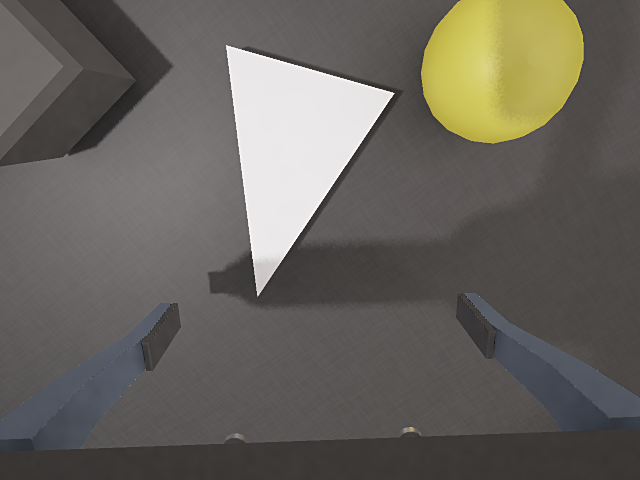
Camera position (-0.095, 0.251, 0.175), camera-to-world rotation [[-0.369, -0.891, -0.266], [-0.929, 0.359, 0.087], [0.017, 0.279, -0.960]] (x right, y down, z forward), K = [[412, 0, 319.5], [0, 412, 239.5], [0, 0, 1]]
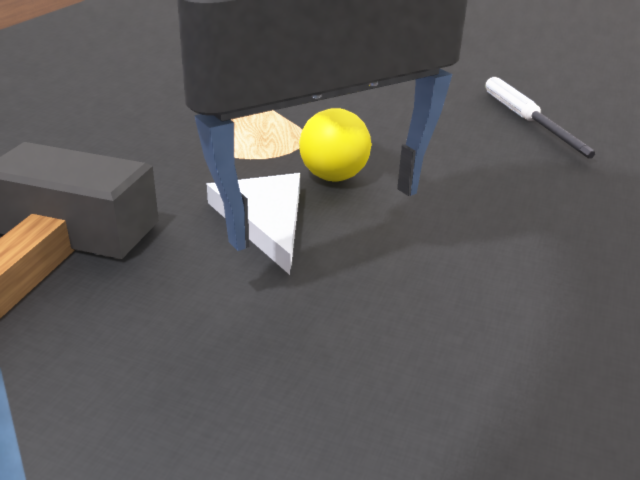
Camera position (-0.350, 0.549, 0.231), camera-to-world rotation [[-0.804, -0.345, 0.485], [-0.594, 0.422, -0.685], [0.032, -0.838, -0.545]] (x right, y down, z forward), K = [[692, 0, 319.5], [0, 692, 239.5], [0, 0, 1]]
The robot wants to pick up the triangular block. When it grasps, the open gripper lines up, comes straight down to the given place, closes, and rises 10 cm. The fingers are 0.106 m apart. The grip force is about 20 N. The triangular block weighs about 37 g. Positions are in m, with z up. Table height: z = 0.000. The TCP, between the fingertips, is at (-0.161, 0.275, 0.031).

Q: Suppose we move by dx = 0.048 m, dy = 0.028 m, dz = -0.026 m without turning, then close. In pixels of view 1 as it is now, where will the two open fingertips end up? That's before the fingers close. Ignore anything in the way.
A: (85, 212) and (338, 204)

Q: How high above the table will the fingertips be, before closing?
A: 0.005 m

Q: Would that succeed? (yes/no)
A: yes

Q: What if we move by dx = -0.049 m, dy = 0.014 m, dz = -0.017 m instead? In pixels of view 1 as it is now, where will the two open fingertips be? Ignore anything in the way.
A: (214, 398) and (445, 390)

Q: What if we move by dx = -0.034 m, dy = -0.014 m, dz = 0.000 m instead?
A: (249, 373) and (513, 364)

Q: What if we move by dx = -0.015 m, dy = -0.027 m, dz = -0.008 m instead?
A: (263, 314) and (524, 305)

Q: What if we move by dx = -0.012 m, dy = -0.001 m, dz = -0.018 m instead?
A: (207, 318) and (452, 310)

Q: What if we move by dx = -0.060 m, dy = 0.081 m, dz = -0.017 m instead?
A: (95, 462) and (317, 454)

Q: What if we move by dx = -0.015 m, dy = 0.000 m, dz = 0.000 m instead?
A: (197, 346) and (467, 337)
